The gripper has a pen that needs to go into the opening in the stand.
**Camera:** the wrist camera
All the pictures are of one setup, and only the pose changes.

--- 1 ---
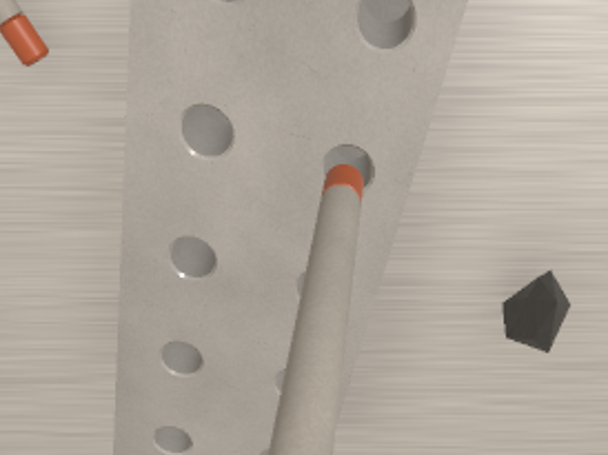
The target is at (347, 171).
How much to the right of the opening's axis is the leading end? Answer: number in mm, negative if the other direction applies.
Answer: -0.5

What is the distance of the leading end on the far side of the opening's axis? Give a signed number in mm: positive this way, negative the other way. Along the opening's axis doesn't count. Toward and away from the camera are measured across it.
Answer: -2.0
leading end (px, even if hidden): (344, 181)

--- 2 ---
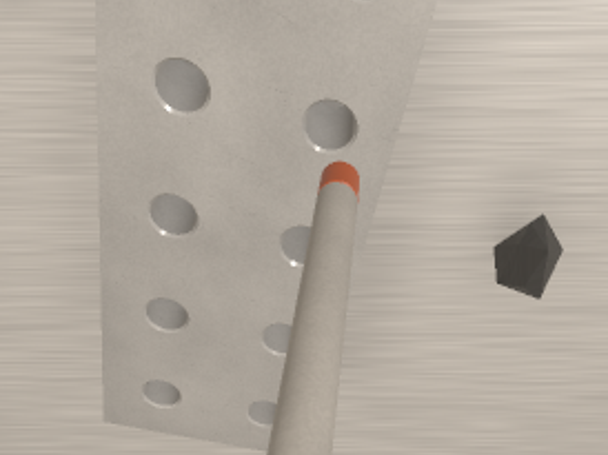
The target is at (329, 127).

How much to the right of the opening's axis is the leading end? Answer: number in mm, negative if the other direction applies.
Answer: 3.9

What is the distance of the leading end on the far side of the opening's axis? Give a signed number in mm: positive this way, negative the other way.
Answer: 6.0
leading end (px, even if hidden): (340, 178)

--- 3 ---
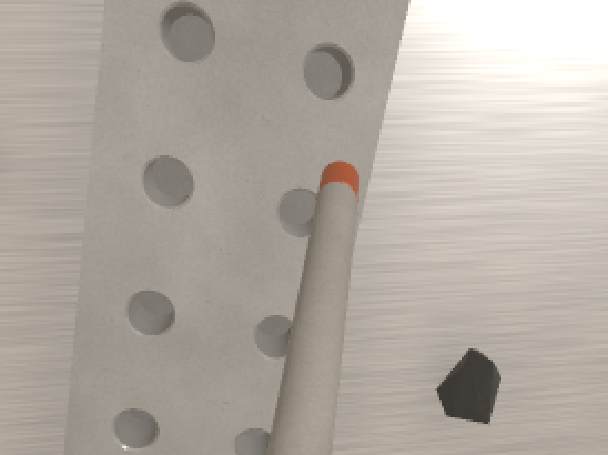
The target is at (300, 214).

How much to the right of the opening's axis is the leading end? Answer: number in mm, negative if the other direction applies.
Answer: 8.2

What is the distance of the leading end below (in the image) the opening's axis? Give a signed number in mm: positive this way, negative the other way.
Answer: -11.0
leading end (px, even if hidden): (340, 178)

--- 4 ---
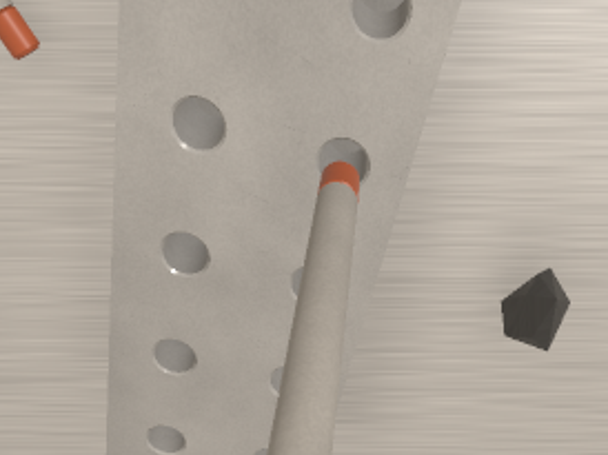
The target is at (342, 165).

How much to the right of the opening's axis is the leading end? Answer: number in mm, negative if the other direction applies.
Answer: 0.0

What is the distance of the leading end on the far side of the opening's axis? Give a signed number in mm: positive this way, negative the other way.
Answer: 0.0
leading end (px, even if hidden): (340, 178)

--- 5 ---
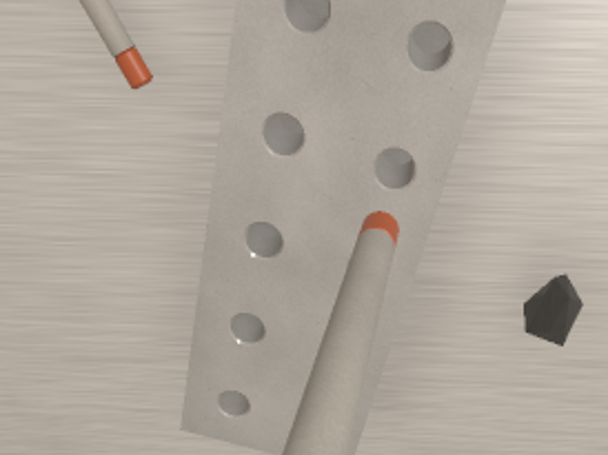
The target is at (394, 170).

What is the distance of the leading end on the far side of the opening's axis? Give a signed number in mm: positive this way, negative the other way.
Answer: -4.6
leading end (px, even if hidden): (380, 228)

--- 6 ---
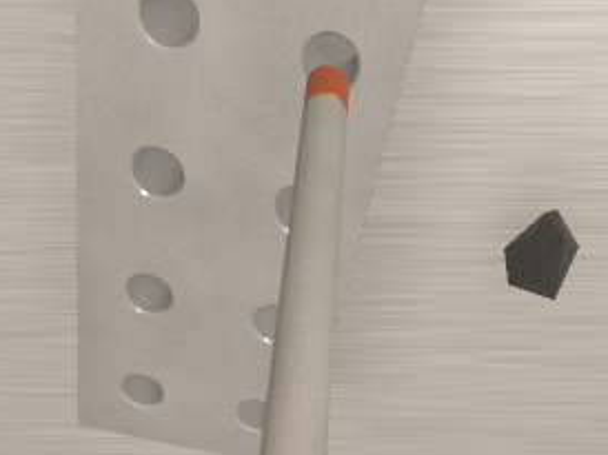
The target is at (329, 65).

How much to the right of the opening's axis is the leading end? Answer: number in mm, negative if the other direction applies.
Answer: 0.5

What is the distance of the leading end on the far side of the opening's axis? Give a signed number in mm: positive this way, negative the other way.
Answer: 1.7
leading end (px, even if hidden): (327, 84)

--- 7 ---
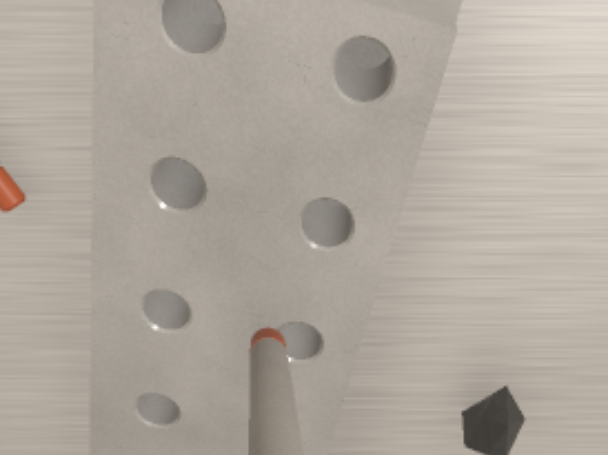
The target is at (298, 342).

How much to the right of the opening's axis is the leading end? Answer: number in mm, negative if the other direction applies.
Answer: -7.8
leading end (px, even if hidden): (267, 344)

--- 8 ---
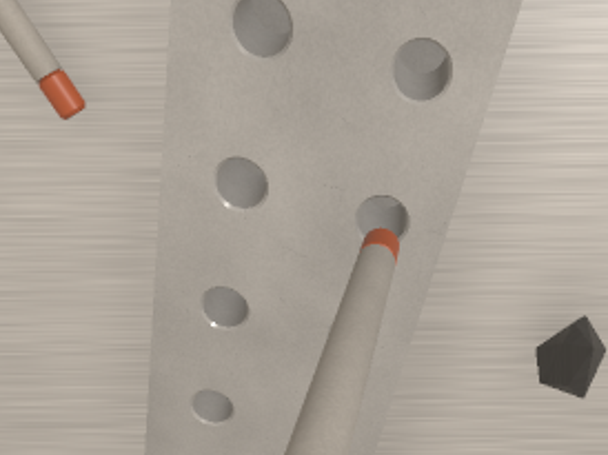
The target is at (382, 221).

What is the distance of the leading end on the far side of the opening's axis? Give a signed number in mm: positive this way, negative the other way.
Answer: 5.4
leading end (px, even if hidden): (381, 244)
